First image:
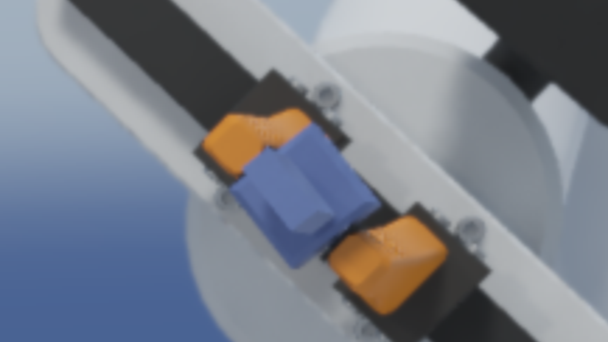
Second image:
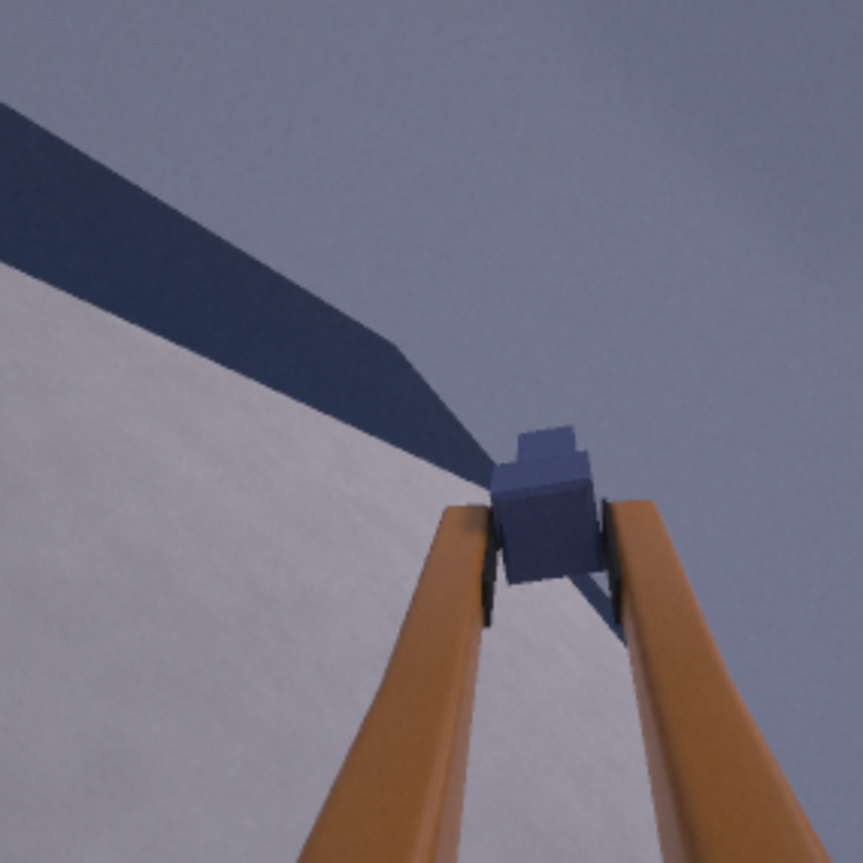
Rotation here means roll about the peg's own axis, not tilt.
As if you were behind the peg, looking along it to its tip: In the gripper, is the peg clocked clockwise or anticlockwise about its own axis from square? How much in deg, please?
8 degrees anticlockwise
